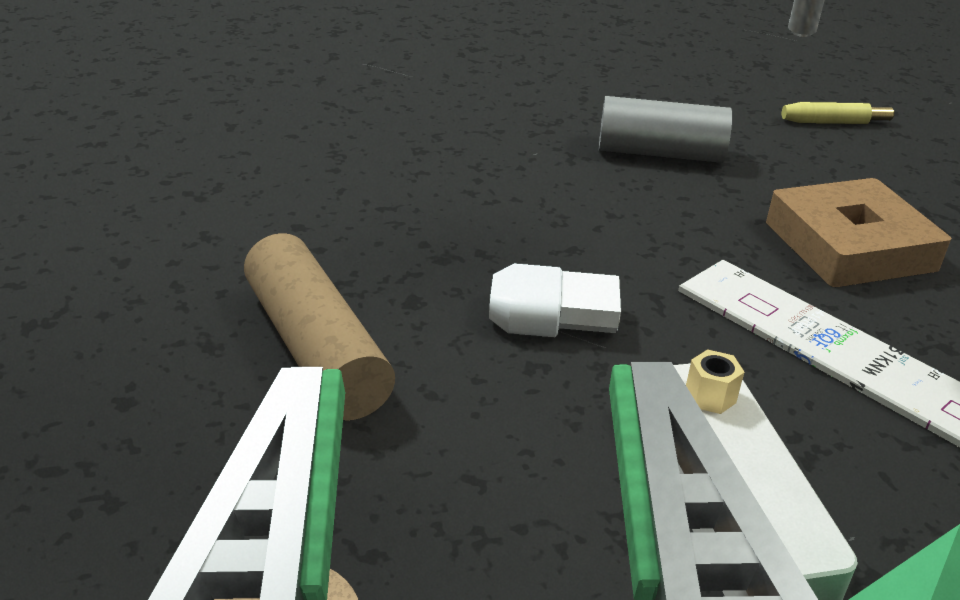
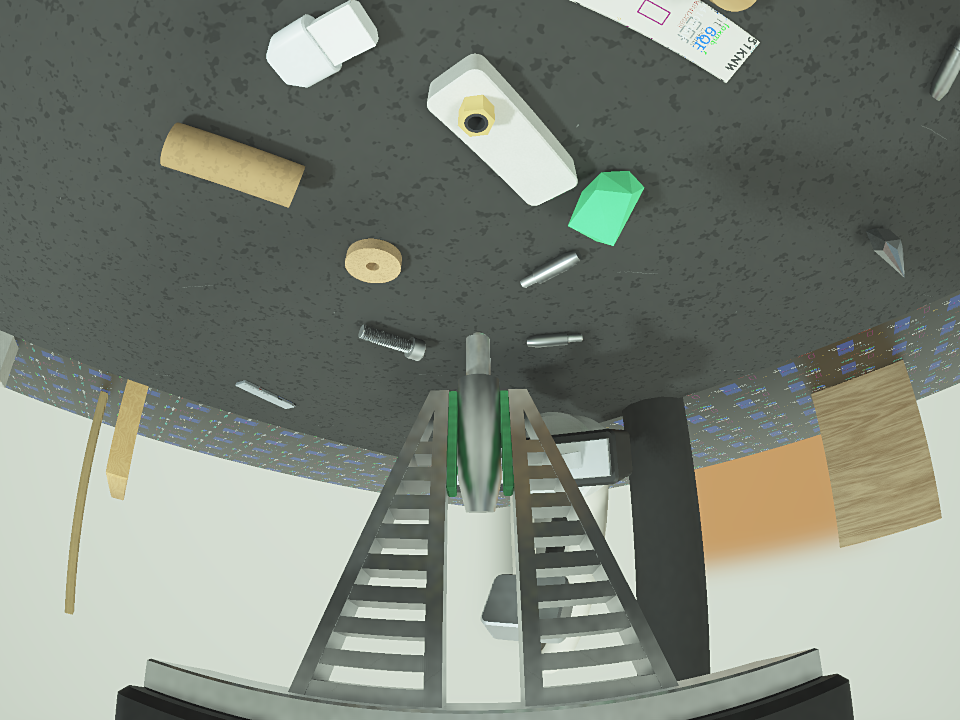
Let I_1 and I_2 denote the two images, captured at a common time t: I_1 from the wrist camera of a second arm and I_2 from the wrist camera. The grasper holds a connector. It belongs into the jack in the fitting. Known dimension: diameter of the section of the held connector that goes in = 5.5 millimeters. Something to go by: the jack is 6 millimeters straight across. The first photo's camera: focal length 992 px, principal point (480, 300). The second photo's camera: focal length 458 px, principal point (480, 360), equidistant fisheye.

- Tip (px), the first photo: (801, 32)
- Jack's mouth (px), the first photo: (717, 365)
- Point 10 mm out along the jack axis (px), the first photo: (725, 333)
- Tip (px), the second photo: (477, 336)
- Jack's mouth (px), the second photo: (476, 123)
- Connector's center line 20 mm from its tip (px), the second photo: (479, 420)
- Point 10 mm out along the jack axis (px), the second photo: (476, 139)
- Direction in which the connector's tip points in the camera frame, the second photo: [-0.02, -0.92, 0.38]
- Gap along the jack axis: 85.0 mm
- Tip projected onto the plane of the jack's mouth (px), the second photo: (478, 123)
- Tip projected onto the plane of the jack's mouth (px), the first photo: (720, 366)
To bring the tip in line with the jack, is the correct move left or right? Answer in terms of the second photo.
Left
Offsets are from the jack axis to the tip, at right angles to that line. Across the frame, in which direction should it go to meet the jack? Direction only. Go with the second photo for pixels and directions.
left
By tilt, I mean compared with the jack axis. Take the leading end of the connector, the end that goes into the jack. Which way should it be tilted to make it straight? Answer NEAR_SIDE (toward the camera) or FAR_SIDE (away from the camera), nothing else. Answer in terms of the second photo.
FAR_SIDE
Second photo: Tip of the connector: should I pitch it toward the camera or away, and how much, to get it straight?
Away, 4°
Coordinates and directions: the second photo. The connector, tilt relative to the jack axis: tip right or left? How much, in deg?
1 degree left
